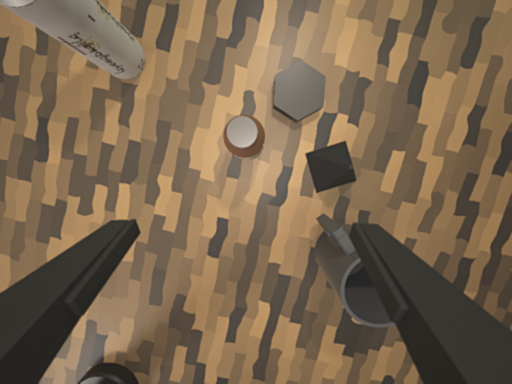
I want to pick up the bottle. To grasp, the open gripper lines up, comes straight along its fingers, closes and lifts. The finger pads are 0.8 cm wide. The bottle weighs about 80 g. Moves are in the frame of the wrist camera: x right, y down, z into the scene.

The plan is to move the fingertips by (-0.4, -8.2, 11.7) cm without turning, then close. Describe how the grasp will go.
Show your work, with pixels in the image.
Open fingertips: (199, 123) and (293, 124)
Their height above the table: 7.6 cm
Way in: clear.
The fingers overlap it by 1.8 cm from their tips.
Width at the pads: 2.7 cm
Once gripped, the pads press on it head-on.
Weight: about 80 g
Center of mass: (245, 139)
The pads can hold that.
Answer: It's held firmly, and lifts cleanly.

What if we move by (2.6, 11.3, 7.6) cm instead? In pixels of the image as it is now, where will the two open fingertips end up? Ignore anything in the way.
(224, 354) and (341, 357)

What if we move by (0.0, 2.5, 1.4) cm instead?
(154, 270) and (337, 274)

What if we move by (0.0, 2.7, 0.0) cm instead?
(139, 286) and (350, 290)

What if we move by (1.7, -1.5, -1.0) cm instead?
(167, 190) and (405, 193)

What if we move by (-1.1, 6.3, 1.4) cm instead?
(132, 346) and (316, 350)

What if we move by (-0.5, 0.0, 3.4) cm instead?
(161, 216) and (316, 219)

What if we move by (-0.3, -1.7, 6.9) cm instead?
(183, 189) and (306, 190)

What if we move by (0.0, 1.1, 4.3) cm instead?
(175, 231) and (320, 234)
